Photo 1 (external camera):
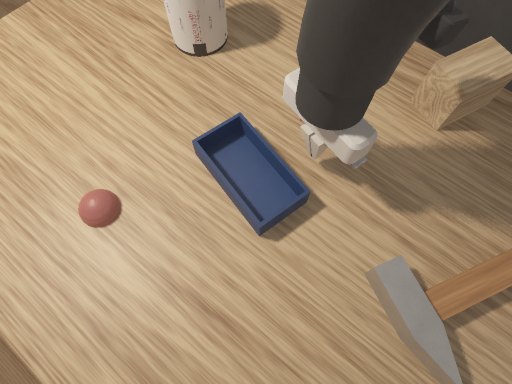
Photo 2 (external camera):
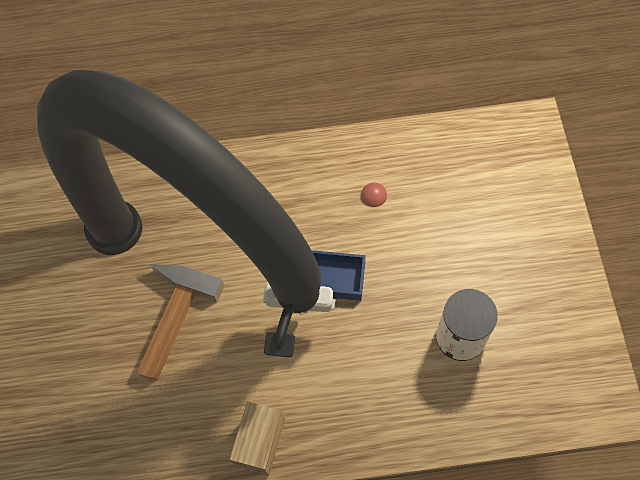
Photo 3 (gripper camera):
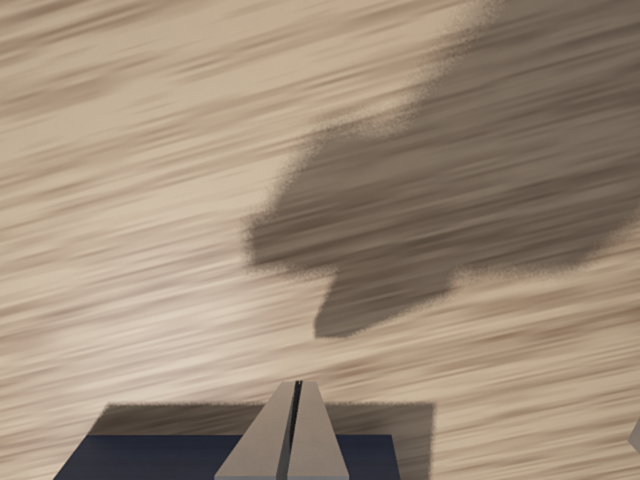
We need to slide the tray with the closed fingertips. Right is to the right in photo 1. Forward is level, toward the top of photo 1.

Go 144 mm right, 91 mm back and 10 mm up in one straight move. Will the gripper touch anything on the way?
No.
